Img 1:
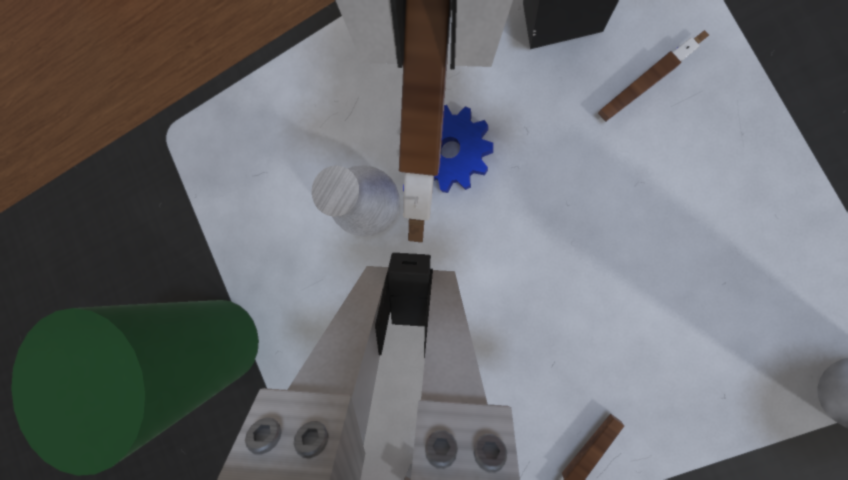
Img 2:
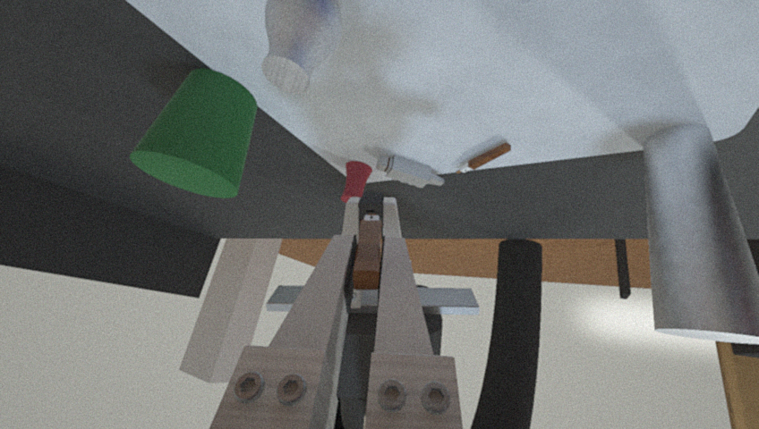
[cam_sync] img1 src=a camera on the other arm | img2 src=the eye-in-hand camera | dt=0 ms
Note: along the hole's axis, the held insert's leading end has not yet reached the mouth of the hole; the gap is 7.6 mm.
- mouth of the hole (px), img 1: [409, 262]
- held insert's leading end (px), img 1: [415, 240]
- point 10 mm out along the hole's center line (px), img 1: [409, 234]
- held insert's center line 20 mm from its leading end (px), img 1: [419, 171]
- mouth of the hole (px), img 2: [370, 211]
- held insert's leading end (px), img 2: [372, 215]
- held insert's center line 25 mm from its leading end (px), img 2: [370, 231]
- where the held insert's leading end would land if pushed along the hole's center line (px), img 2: [373, 210]
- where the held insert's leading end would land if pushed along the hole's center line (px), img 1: [415, 261]
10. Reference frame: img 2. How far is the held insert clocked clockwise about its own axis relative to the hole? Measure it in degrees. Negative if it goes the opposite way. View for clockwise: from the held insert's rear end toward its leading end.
+1.7
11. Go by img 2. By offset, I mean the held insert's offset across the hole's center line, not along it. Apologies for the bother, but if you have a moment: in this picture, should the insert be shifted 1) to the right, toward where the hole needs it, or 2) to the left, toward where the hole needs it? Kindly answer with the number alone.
2
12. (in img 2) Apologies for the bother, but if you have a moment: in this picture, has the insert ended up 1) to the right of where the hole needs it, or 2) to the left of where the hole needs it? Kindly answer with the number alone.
1
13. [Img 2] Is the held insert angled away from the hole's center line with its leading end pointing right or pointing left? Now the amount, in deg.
2.0° left
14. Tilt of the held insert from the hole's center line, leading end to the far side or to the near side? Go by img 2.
far side
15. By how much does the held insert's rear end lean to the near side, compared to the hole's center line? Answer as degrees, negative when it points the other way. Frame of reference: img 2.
+3.5
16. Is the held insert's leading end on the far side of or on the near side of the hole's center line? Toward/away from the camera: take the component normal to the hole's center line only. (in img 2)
near side
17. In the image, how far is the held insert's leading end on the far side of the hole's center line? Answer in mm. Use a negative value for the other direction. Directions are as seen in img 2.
-0.9
